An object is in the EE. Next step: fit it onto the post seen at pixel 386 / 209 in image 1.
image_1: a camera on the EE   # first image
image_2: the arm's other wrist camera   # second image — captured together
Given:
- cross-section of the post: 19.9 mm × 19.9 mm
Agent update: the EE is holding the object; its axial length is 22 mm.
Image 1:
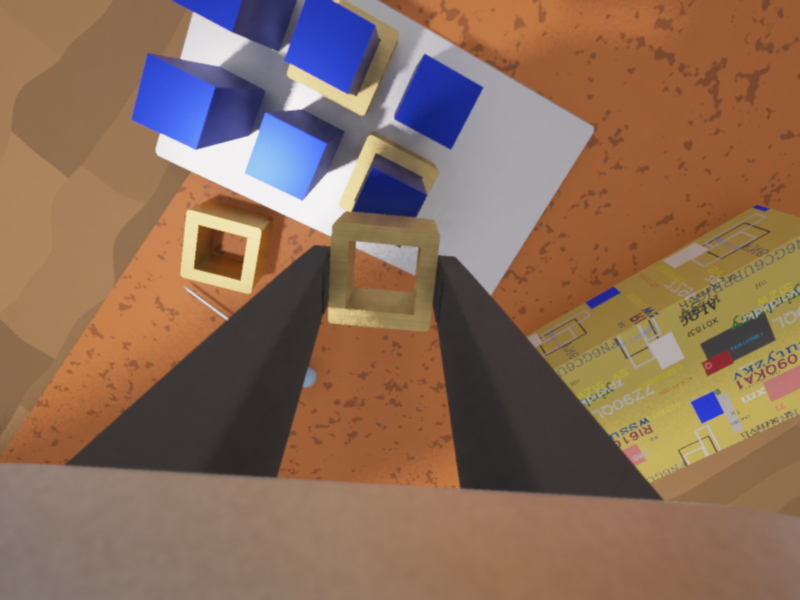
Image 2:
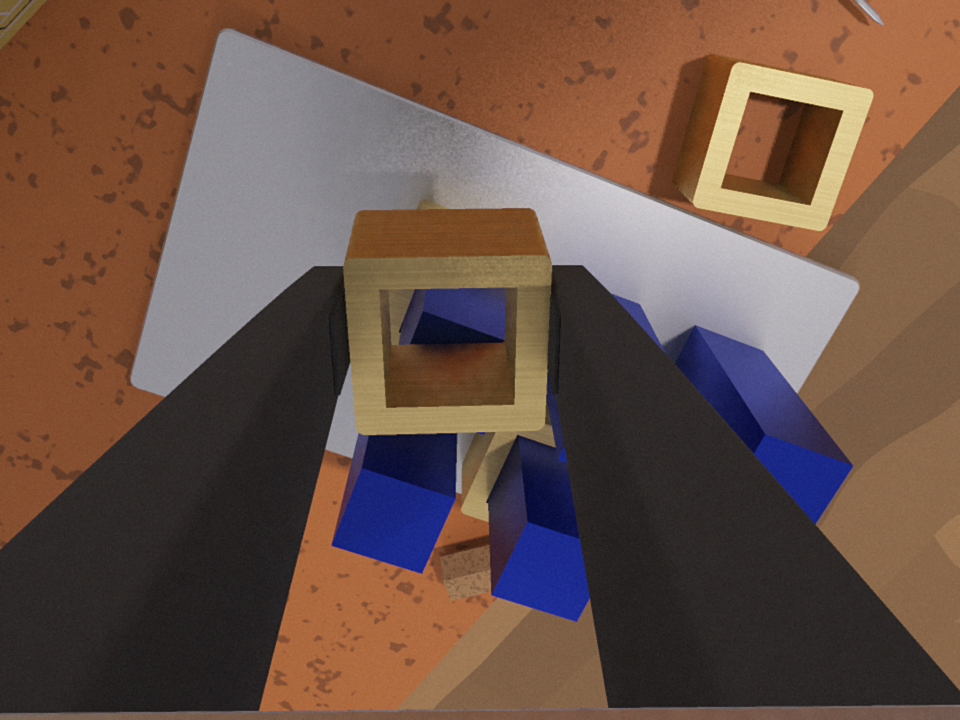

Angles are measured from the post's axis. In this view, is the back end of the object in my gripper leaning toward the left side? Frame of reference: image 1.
Yes
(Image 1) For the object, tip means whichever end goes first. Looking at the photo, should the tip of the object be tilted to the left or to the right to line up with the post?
To the left.
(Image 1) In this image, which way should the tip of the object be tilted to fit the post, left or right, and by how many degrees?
Left, 2 degrees
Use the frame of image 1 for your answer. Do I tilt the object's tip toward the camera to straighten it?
Yes.
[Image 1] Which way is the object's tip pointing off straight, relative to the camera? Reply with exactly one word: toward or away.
away
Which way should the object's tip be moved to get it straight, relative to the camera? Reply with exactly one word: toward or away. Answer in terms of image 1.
toward
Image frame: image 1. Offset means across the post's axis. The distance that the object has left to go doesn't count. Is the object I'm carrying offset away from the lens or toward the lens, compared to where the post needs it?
It's offset away from the lens.
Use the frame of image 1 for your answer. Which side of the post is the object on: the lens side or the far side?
the far side
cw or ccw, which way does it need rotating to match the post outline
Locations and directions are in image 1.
cw
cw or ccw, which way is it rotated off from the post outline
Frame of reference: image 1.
ccw
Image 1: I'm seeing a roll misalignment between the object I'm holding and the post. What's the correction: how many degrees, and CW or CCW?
21° CW
